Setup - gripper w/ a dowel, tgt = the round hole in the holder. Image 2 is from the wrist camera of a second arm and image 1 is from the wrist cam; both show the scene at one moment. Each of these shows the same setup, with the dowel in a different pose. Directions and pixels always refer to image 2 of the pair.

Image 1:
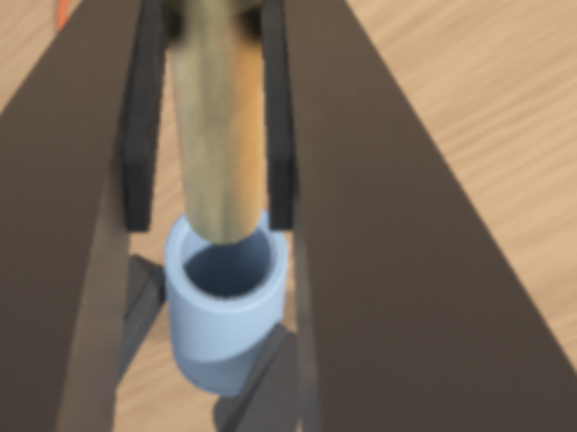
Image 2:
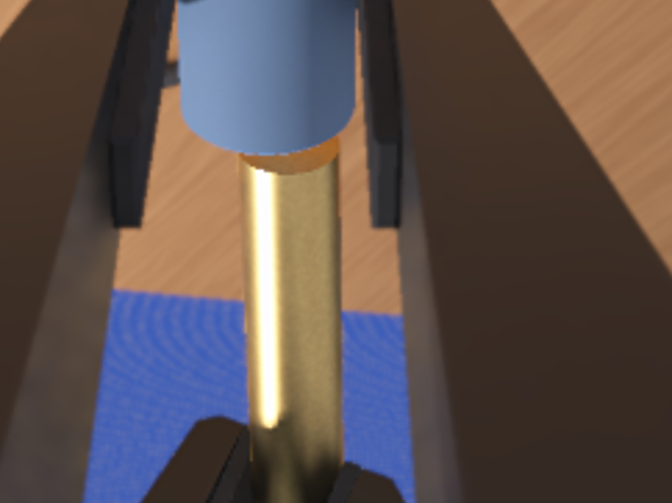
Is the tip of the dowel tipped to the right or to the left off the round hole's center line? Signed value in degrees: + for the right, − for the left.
-1

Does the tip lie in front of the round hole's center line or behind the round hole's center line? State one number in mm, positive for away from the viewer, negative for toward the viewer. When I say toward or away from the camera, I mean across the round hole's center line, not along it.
+3.1

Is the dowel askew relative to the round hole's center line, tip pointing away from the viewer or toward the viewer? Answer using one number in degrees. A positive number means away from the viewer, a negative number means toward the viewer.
+1

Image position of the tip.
(288, 144)

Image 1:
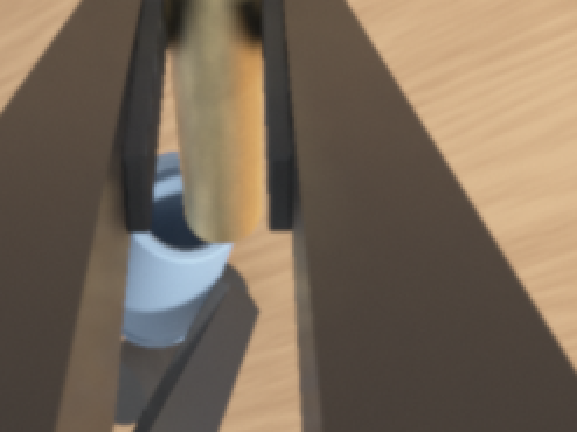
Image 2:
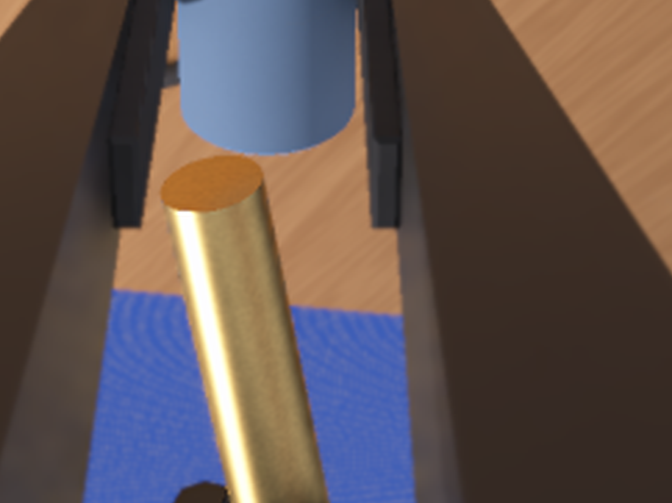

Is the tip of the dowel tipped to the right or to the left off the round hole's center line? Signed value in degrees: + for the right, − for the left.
-9

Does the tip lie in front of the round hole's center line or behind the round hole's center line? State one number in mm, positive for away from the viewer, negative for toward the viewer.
-1.3

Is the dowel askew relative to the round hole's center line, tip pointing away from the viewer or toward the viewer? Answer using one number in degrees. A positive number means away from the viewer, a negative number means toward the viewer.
+5

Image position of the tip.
(211, 183)

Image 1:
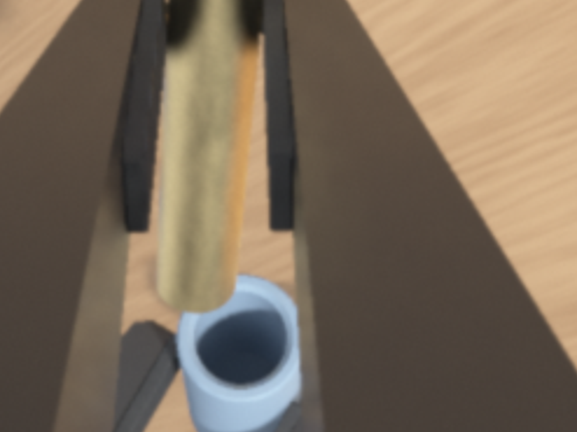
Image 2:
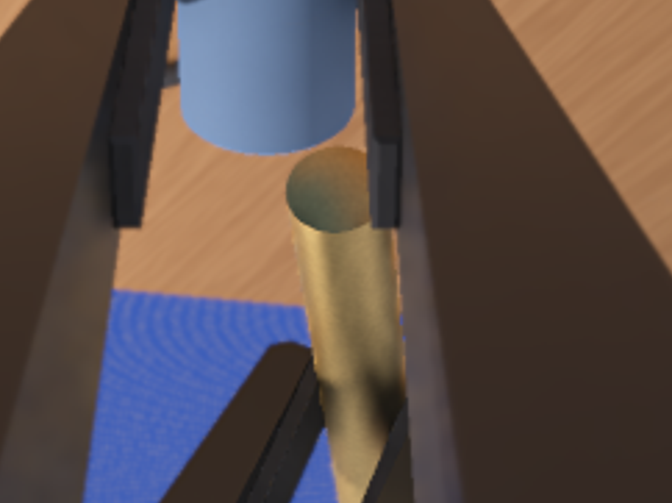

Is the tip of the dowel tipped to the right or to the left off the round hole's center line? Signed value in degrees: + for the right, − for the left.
-5

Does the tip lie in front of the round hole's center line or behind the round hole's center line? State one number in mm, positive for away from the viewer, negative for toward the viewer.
+0.9

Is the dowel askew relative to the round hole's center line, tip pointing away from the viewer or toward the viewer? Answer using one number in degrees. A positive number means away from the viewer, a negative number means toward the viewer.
-19

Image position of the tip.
(336, 188)

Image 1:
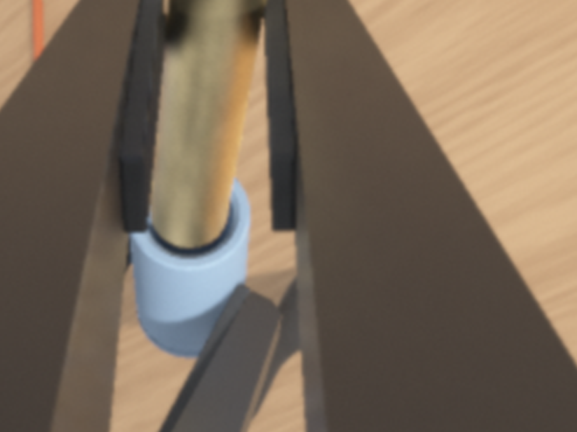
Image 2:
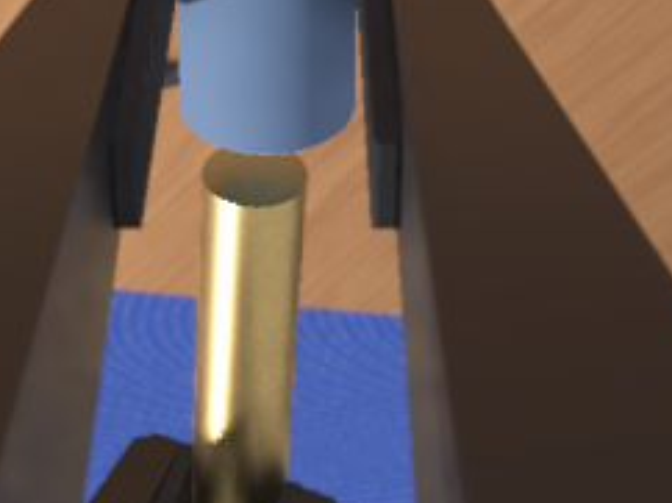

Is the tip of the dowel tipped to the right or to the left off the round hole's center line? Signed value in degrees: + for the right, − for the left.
+3

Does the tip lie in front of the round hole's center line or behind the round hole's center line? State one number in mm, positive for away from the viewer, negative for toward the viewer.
-2.7

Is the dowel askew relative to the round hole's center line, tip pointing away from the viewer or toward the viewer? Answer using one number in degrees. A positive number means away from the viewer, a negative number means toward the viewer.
-2

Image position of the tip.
(254, 173)
